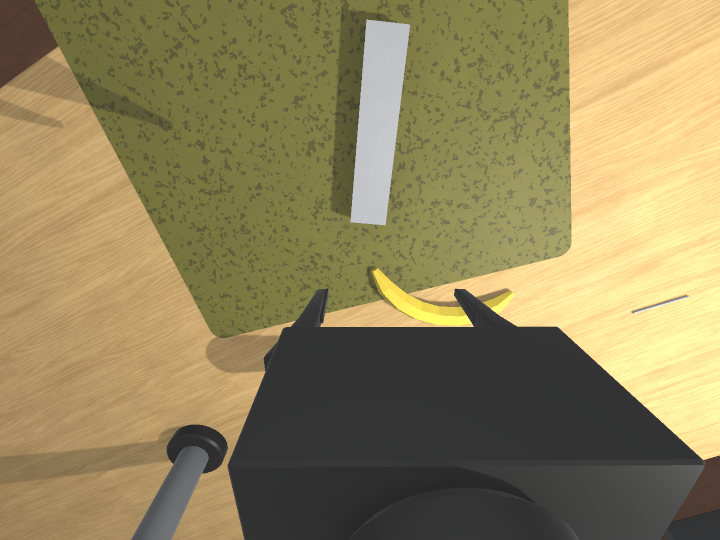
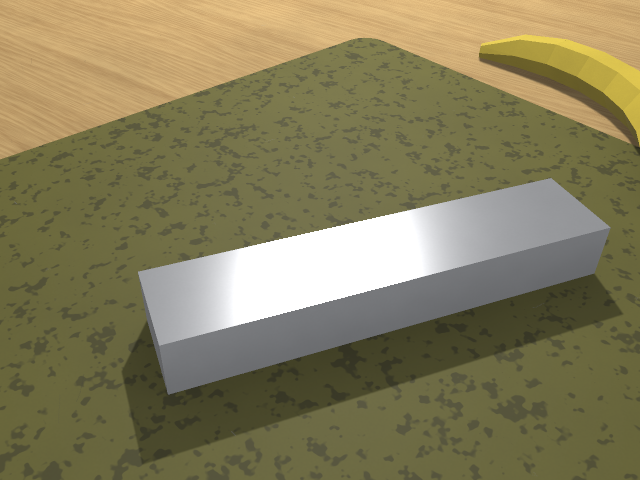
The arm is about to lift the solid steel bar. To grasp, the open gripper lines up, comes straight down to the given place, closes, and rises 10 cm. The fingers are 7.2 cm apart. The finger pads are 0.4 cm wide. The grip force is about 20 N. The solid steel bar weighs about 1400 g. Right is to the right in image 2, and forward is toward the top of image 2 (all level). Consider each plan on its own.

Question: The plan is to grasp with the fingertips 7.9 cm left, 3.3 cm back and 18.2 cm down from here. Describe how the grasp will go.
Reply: The fingers miss it, and close on air.

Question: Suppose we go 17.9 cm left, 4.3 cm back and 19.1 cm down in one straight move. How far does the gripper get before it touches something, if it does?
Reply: About 25.5 cm

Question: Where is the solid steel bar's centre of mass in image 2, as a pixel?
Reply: (383, 272)
